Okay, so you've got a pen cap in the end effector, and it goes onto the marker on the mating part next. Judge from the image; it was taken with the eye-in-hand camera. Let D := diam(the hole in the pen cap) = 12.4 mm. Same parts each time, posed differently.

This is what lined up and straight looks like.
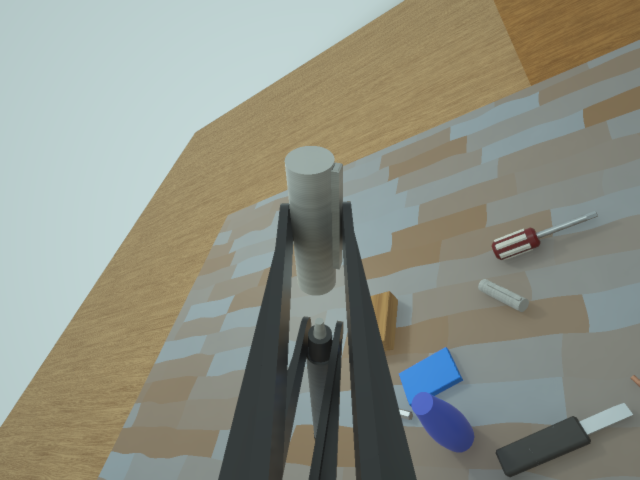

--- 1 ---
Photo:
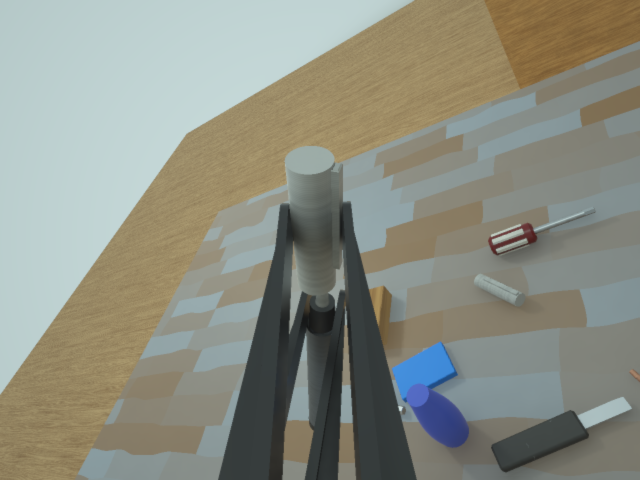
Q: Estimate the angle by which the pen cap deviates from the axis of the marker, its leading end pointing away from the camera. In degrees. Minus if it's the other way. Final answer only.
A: 1

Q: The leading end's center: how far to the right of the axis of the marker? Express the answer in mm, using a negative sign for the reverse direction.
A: -2.2

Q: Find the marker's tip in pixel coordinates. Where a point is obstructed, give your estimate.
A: (322, 287)

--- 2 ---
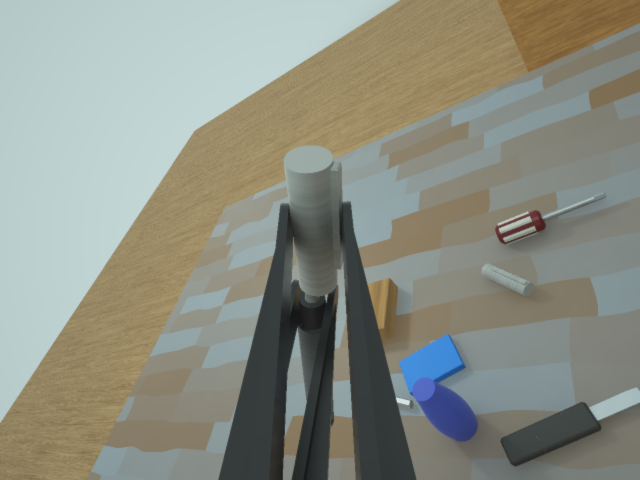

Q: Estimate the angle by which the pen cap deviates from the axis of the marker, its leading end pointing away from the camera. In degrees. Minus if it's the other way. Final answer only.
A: -1

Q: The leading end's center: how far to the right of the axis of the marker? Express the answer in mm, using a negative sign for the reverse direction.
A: 2.9

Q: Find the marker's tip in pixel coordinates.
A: (311, 282)
